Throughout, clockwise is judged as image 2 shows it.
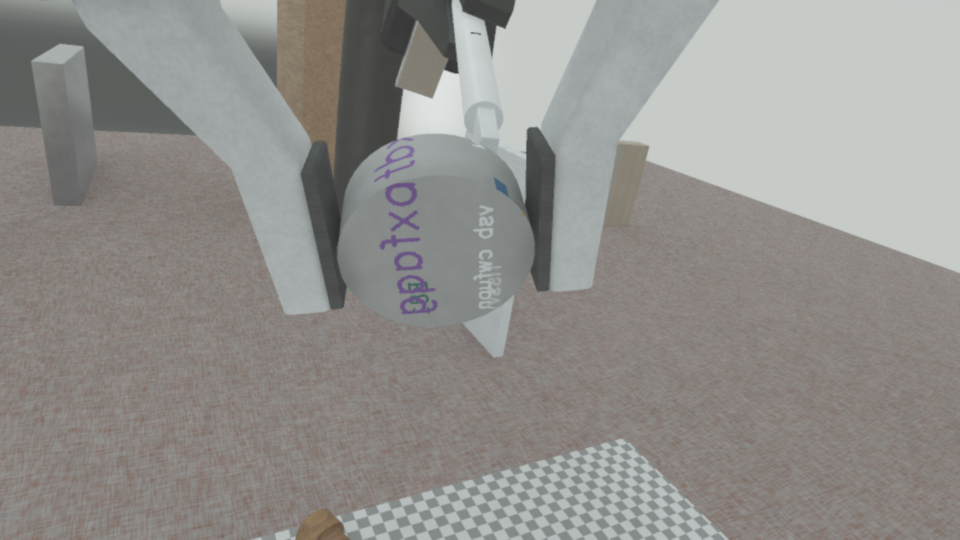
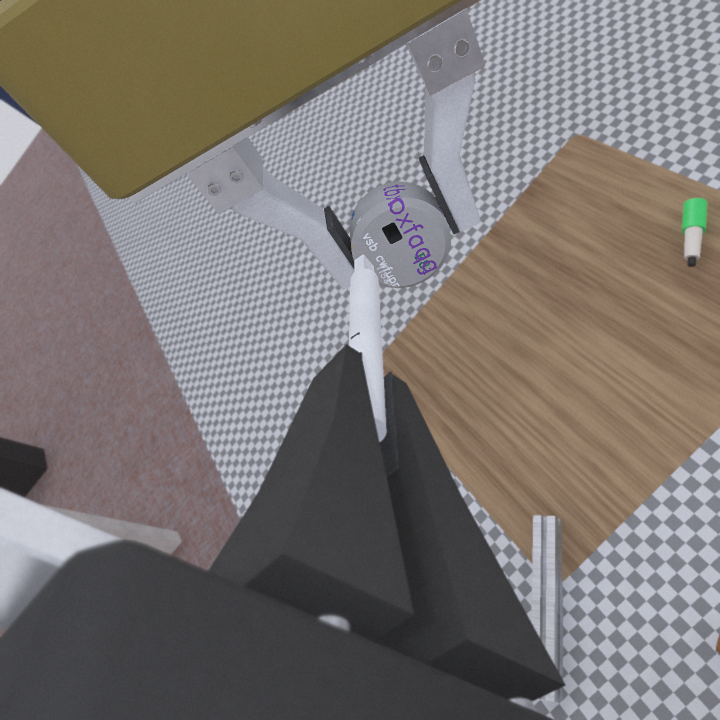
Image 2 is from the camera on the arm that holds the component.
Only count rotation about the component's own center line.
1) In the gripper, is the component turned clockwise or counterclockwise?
clockwise
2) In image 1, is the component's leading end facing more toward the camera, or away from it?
toward
